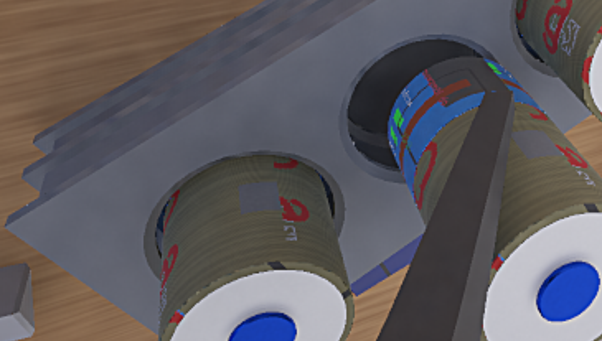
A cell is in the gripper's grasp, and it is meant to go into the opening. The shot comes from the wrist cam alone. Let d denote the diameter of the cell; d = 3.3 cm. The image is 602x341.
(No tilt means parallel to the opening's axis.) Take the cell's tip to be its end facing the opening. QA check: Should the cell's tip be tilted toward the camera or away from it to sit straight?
The tip should be tilted 2.3° toward the camera.
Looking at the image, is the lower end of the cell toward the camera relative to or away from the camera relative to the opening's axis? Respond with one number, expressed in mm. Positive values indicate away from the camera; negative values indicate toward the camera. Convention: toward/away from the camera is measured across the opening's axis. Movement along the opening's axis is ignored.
5
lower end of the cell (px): (458, 119)
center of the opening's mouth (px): (427, 111)
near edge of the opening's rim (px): (394, 54)
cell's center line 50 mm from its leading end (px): (541, 248)
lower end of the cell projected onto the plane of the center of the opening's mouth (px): (456, 115)
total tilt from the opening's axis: 2.4 degrees
